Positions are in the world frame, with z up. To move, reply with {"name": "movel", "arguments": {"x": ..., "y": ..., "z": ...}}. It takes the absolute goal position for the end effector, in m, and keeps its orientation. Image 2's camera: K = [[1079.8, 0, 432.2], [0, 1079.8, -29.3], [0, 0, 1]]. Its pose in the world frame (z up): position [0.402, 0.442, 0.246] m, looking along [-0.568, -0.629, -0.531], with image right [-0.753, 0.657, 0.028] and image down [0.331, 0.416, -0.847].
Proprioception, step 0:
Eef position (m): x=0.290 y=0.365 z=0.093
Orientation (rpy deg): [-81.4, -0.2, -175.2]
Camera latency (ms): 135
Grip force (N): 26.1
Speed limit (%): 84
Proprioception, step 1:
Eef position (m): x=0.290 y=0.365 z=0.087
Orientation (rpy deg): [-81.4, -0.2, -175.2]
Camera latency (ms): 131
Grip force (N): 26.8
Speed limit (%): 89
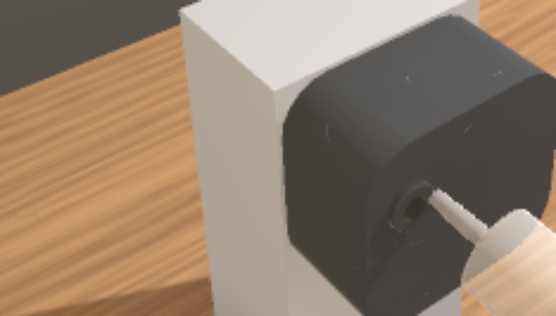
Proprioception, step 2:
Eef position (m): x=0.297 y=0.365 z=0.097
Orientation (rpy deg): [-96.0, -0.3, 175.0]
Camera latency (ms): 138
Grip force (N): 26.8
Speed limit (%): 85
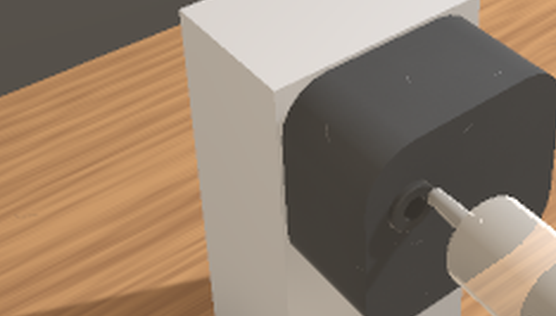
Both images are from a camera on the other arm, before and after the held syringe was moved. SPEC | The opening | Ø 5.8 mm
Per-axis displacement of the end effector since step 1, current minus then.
x=0.007 y=0.000 z=0.010
